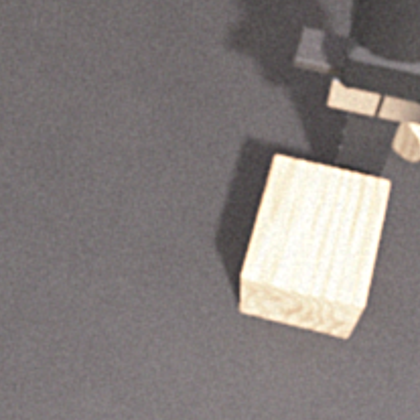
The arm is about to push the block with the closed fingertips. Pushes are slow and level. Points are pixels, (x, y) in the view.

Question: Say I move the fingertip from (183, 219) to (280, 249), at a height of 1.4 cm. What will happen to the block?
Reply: It slides along with almost no turn.

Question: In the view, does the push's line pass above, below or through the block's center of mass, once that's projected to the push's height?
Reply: Through it

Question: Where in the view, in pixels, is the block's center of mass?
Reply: (312, 249)
